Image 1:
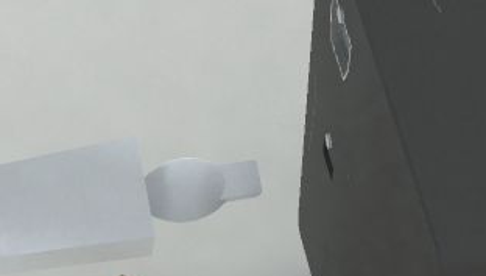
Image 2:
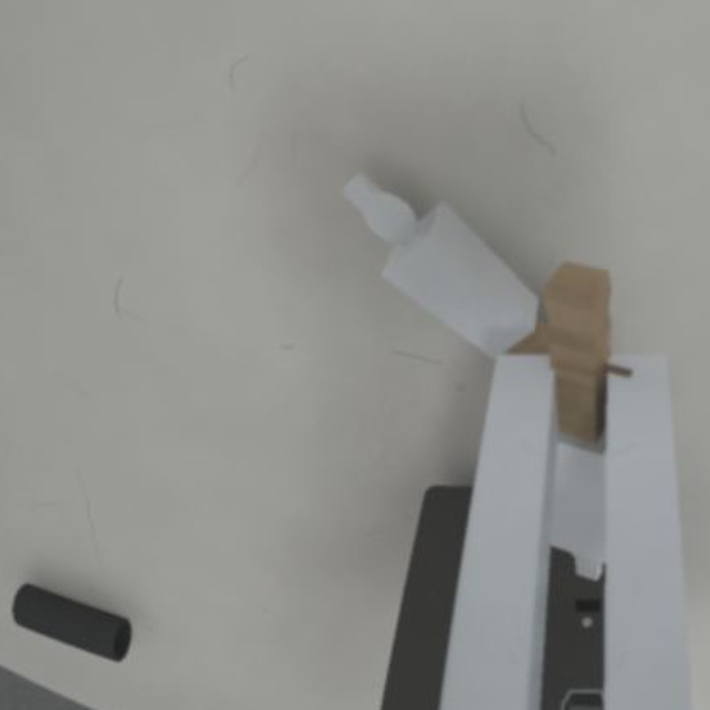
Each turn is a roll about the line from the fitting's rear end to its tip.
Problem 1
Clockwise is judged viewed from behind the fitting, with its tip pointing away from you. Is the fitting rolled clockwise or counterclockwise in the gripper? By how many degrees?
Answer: clockwise, 22°

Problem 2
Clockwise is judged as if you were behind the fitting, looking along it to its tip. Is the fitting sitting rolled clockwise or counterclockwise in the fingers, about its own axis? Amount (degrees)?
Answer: clockwise, 22°

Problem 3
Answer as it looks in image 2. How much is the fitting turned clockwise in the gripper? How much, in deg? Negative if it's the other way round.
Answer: 22

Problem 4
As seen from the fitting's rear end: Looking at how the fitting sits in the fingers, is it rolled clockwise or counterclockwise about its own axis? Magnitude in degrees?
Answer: clockwise, 22°
